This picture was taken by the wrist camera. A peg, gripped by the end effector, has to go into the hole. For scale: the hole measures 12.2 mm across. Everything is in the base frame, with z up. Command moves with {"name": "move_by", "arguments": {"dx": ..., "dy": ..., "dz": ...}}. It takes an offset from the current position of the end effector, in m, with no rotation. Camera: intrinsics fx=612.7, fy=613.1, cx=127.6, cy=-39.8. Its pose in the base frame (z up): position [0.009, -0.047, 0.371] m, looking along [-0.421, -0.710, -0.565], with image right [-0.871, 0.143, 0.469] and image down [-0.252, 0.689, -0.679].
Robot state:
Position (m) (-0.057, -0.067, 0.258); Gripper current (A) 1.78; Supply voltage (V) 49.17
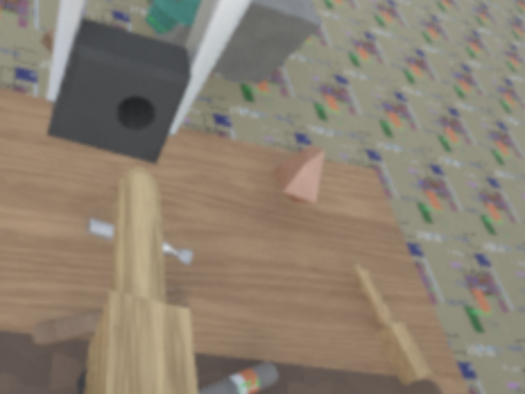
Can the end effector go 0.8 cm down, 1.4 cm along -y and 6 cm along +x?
{"name": "move_by", "arguments": {"dx": 0.060, "dy": -0.014, "dz": -0.008}}
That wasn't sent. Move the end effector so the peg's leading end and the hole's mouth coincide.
{"name": "move_by", "arguments": {"dx": -0.006, "dy": -0.023, "dz": -0.005}}
